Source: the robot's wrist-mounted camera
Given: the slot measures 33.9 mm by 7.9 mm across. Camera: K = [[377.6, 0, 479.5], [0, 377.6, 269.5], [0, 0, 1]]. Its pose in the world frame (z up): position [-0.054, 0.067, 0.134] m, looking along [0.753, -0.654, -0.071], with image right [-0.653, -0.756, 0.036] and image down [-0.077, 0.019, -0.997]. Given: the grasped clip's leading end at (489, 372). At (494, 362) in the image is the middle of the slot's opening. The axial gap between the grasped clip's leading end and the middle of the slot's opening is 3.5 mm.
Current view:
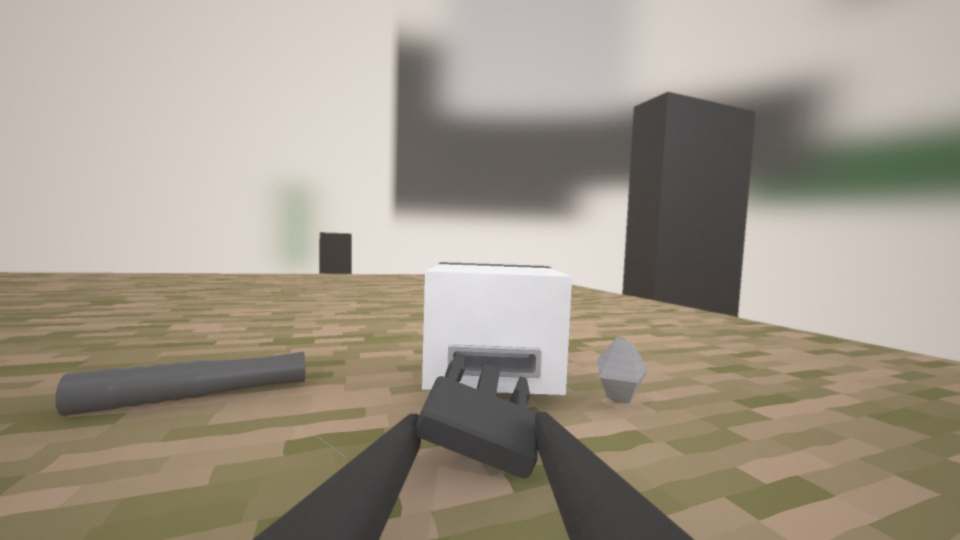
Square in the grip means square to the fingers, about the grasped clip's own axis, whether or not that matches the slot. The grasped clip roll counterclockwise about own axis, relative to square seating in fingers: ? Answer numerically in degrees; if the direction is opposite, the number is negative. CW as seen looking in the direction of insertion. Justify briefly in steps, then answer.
Across its leading end, its midline runs from (455, 359) to (524, 385)
Square in the fingers, that would run from (453, 370) to (527, 374)
So it's rolled about 21° clockwise
Answer: -21
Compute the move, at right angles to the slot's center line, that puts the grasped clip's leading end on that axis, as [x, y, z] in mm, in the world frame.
[-1.2, -1.3, 3.2]
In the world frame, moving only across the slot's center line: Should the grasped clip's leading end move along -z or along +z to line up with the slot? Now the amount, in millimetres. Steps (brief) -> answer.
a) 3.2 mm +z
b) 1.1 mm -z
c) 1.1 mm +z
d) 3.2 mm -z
Move right ≈ 2.1 mm, along [-0.66, -0.75, 0.10]
Move to the far side ≈ -3.0 mm, along [-0.07, -0.08, -0.99]
z: 2.1 × 0.1 + -3.0 × -0.99 = 3.2 mm
Answer: a
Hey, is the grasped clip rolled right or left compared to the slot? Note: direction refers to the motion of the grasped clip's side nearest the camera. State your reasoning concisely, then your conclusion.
Across its leading end, its midline runs from (455, 359) to (524, 385)
Matched to the slot, that would run from (453, 369) to (527, 375)
So it's rolled about 18° right
Answer: Right
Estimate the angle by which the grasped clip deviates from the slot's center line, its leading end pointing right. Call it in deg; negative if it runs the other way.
7
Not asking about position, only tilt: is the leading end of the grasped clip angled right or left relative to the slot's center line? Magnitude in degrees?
7 deg right
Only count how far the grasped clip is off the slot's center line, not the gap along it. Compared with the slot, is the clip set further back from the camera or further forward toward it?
Further back
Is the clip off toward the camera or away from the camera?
away from the camera
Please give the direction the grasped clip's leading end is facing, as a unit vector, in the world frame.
[0.66, -0.73, 0.18]
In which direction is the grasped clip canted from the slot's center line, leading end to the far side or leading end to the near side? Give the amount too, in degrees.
10 deg to the near side
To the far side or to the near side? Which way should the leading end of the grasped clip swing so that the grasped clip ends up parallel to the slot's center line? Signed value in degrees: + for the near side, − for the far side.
-10
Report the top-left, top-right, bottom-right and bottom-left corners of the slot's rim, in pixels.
(453, 350), (536, 354), (535, 373), (452, 370)
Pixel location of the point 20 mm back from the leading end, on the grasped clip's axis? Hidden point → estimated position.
(483, 401)
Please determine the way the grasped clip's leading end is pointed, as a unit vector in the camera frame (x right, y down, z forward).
[0.13, -0.25, 0.96]
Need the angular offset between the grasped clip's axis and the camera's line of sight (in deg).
30
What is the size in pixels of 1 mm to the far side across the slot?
2.4
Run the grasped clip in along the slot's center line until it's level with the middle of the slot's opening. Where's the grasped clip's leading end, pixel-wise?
(489, 369)
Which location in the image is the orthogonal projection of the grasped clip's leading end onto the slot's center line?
(494, 364)
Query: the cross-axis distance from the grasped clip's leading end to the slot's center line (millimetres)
3.7
